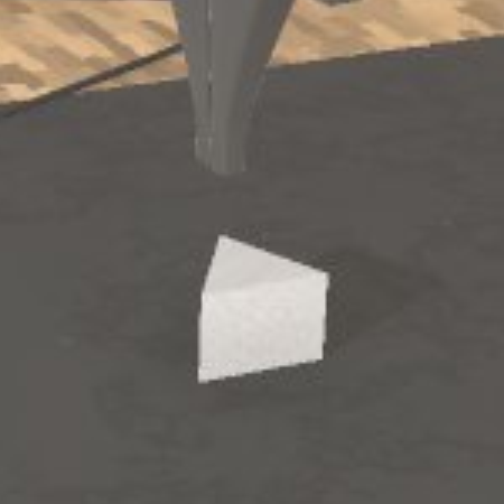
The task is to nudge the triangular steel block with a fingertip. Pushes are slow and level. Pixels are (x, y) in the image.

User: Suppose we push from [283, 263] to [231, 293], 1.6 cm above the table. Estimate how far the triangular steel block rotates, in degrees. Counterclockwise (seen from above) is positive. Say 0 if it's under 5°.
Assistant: 23
